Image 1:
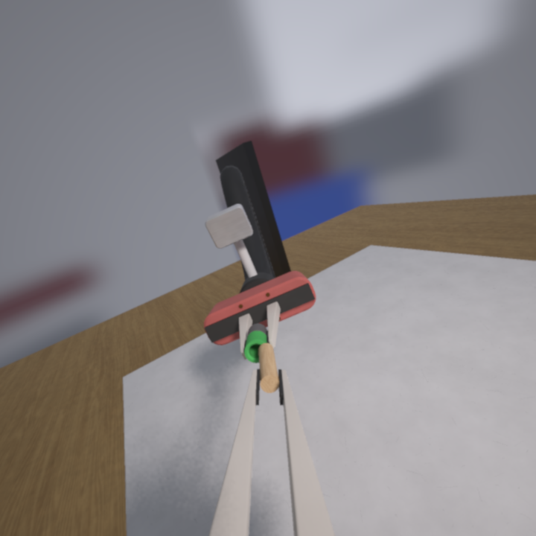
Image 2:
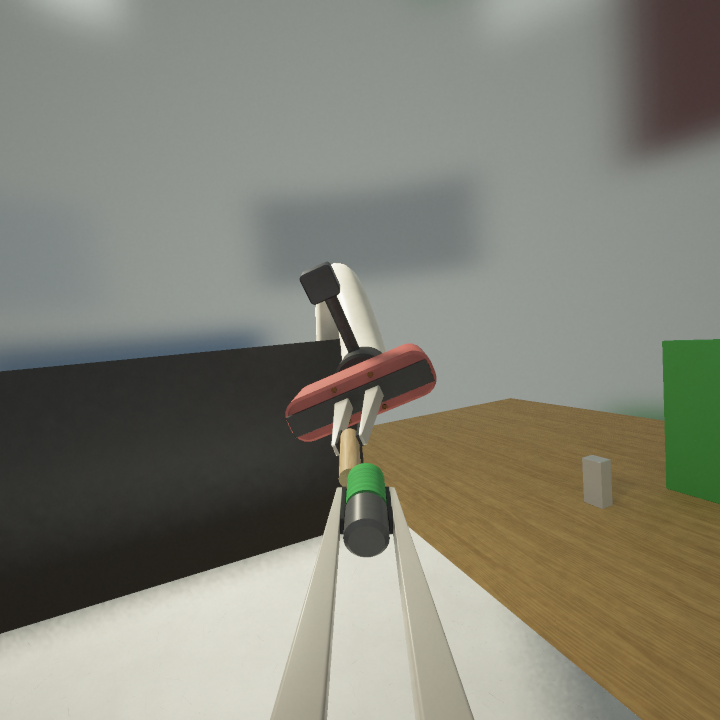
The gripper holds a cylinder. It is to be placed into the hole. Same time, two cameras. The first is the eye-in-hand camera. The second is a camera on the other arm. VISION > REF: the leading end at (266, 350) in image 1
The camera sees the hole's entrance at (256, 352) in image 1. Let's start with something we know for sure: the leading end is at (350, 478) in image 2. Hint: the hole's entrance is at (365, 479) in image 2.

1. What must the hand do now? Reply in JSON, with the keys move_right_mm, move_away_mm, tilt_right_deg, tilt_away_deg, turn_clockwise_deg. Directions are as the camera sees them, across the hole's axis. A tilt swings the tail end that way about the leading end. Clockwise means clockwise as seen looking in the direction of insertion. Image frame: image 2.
{"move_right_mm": 7.7, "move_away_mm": -1.0, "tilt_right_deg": 2, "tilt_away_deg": -1, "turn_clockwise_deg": 0}
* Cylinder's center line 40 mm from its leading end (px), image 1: (269, 377)
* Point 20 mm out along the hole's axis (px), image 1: (255, 364)
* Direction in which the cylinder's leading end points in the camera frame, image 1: [-0.05, -0.15, 0.99]
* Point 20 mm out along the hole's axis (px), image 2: (365, 458)
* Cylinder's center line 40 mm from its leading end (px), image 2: (349, 442)
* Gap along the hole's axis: 2 mm
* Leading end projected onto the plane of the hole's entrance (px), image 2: (350, 480)
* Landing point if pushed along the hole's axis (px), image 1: (266, 349)
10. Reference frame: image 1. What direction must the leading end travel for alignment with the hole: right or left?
Left
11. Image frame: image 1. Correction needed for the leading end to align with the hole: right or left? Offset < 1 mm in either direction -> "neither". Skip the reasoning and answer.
Left
